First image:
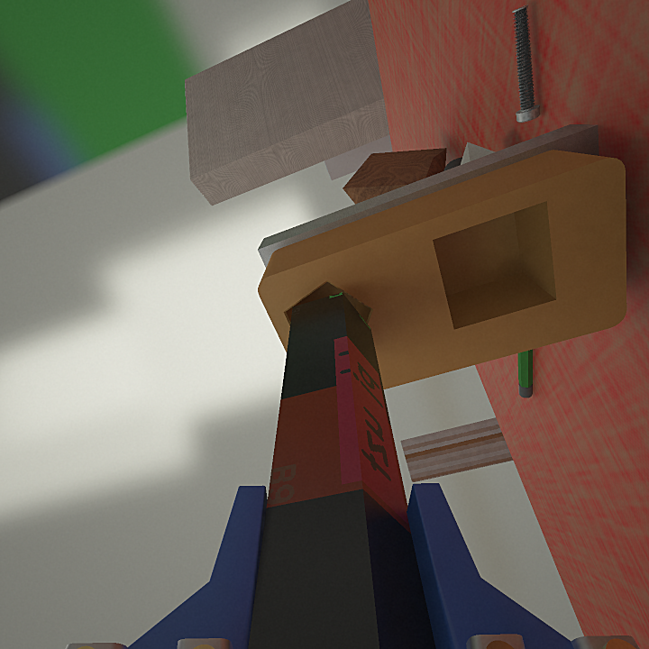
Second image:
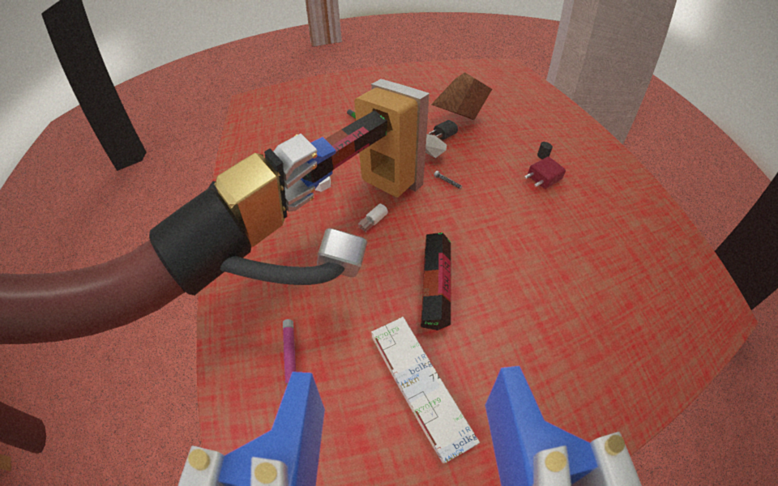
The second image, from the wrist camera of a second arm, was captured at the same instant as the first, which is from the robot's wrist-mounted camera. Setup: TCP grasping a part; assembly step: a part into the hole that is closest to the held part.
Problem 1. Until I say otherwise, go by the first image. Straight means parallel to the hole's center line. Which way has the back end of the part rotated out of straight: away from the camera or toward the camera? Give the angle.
Away from the camera, 3°
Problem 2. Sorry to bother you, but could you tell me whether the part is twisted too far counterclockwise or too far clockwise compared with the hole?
Clockwise
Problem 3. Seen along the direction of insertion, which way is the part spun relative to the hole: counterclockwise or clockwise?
It's spun clockwise.
